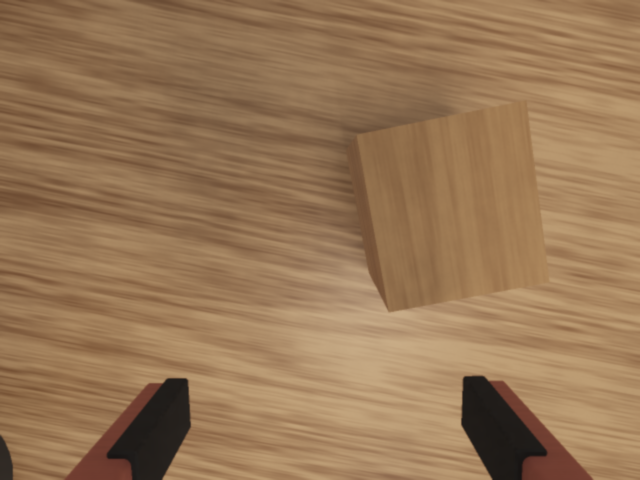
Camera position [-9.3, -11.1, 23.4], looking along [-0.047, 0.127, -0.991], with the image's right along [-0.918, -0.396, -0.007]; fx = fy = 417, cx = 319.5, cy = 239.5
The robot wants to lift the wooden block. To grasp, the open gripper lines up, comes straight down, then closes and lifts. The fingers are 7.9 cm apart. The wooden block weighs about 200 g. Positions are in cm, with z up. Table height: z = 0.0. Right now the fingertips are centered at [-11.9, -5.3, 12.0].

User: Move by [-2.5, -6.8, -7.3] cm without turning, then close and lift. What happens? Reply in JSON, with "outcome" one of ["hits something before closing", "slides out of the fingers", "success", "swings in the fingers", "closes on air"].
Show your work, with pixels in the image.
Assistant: Open fingertips: [349, 208] and [526, 206]
Their height above the table: 4.7 cm
Way in: clear.
The fingers overlap it by 2.7 cm from their tips.
Width at the pads: 6.6 cm
Once gripped, the pads press on it about 10° from head-on.
Weight: about 200 g
Center of mass: [430, 205], 0.2 cm horizontally from the middle of where it's gripped
The pads can hold that.
Answer: {"outcome": "success"}
